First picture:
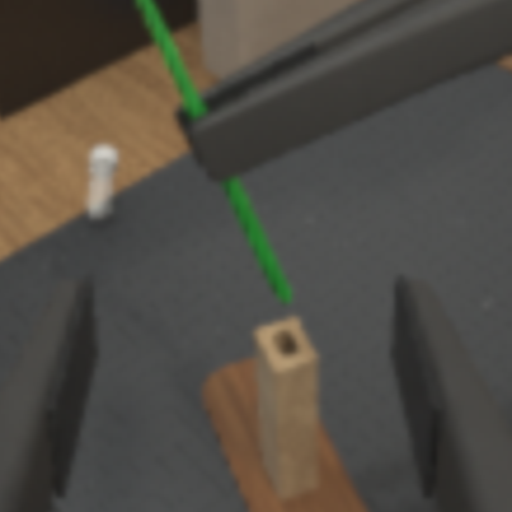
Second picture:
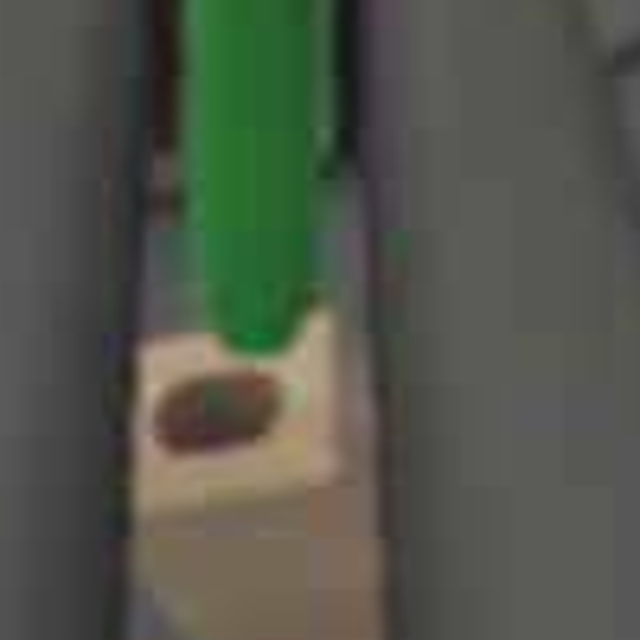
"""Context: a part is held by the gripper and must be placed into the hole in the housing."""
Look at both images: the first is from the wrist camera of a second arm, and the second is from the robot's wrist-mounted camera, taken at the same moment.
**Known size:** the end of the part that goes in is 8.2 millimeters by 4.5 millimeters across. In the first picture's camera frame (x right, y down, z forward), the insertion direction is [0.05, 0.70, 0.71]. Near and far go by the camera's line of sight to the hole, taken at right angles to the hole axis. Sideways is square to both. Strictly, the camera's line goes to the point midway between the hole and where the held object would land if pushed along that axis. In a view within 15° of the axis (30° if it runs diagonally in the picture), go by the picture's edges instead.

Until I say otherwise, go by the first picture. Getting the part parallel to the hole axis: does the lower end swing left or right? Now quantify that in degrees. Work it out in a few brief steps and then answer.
Lower end at (285, 299)
50 mm back along its center line: (218, 157)
If it were straight, that would be at (281, 169)
The difference has a component of 63.8 px left
At about 3.9 px/mm, that's 63.8 / 3.9 = 16.4 mm
Its tail end leans asin(16.4 / 50) = 19° that way, so its lower end points right
Final answer: 19° left
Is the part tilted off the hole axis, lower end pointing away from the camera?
no
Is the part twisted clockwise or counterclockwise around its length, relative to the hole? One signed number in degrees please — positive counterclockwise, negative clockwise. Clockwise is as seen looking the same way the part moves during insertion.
1
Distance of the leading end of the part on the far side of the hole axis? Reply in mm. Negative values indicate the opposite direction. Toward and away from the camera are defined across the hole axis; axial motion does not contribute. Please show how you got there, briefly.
The first picture: lower end at (285, 299), hole at (285, 343)
The second picture: lower end at (255, 344), hole at (218, 411)
Let g be the gap along the axis, d the offset away from the first picture's camera, and s the offset to the right in the first picture
s ≈ 0.4 mm
In the first picture it looks 12.7 mm out along the axis: 0.63 g + 0.78 d = 12.7
In the second picture it looks 2.2 mm out along the axis: 0.58 g - 0.6 d - 0.55 s = 2.2
Solving: g = 11.4 mm, d = 7.0 mm
Final answer: 7.0
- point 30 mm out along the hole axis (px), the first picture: (283, 273)
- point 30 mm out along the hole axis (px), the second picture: (73, 172)
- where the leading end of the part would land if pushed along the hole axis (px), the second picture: (306, 431)
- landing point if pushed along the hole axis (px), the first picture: (286, 324)
